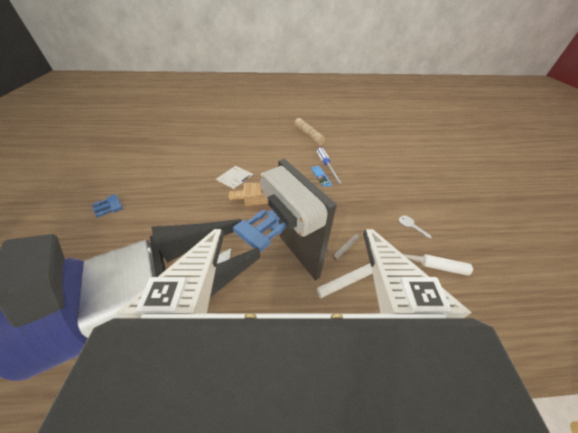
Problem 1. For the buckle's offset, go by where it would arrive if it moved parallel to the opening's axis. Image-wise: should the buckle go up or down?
Up
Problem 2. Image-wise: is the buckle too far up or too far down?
Too far down
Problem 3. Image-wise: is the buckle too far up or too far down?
Too far down
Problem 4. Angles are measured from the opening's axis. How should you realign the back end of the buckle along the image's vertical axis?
Tilt it up
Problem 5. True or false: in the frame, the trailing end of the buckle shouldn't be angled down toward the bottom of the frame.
True
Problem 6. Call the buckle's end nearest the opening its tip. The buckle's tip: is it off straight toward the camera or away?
Away, by 7°.
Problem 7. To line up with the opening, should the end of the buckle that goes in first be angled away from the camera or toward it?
toward
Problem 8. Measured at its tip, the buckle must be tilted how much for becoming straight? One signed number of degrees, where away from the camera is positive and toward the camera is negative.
-7°
